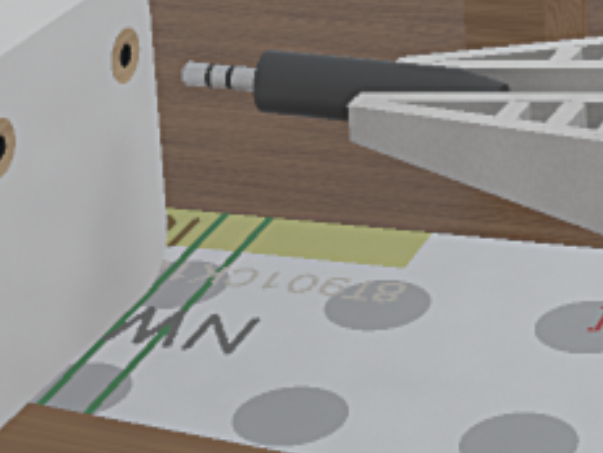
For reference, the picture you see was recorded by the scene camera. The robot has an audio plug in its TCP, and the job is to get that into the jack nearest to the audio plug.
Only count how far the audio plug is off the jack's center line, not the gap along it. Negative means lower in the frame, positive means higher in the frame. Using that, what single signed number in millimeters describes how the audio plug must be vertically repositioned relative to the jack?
+1.8 mm
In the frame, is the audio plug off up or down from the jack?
down
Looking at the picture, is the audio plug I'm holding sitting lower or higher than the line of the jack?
lower
